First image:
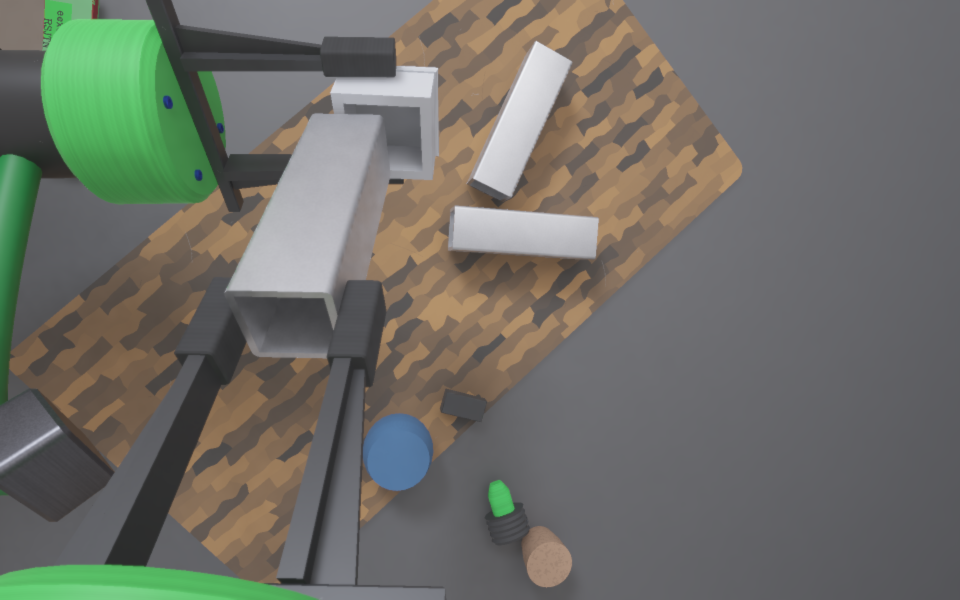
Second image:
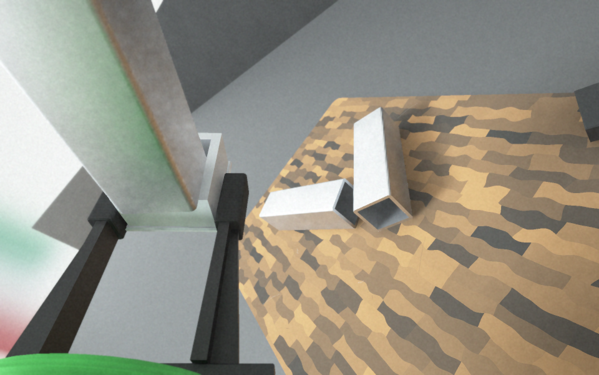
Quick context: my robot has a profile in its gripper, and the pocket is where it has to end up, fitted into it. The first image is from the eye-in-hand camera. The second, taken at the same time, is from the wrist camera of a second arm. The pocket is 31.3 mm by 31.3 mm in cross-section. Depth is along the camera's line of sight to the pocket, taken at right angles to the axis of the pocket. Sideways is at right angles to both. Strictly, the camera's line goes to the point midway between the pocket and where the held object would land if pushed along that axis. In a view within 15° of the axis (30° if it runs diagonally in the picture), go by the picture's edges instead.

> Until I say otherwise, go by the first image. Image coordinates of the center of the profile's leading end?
(352, 147)
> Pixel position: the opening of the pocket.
(385, 139)
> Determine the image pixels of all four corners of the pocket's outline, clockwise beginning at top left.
(343, 103), (419, 107), (422, 171), (353, 168)
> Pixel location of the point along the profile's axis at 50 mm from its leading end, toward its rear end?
(327, 219)
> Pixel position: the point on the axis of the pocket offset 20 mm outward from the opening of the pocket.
(378, 166)
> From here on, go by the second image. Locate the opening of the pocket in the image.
(170, 163)
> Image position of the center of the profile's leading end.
(165, 182)
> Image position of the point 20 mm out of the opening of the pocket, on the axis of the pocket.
(155, 129)
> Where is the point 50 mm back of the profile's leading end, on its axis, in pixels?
(108, 76)
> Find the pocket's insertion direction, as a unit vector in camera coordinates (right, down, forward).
[-0.02, 0.62, 0.78]
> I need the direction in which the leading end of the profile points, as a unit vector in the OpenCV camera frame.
[0.02, 0.62, 0.79]
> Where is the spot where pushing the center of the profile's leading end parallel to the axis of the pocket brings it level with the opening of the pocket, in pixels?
(168, 187)
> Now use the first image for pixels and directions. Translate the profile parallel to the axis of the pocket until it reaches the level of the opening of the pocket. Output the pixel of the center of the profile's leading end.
(353, 142)
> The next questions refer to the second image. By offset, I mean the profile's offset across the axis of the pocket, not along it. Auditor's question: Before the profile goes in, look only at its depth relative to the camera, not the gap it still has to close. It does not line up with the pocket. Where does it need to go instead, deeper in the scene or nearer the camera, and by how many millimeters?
Deeper in the scene, 13.0 mm
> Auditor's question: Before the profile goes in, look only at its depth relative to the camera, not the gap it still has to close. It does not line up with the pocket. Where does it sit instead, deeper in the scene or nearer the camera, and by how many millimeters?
Nearer the camera, 13.0 mm
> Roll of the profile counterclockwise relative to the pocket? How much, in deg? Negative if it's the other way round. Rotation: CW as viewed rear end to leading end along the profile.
2
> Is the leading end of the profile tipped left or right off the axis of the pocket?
right
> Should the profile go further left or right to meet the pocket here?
right
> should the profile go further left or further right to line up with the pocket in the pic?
further right
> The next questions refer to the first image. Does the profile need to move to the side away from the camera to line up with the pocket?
No
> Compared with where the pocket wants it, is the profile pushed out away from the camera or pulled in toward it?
Pushed out
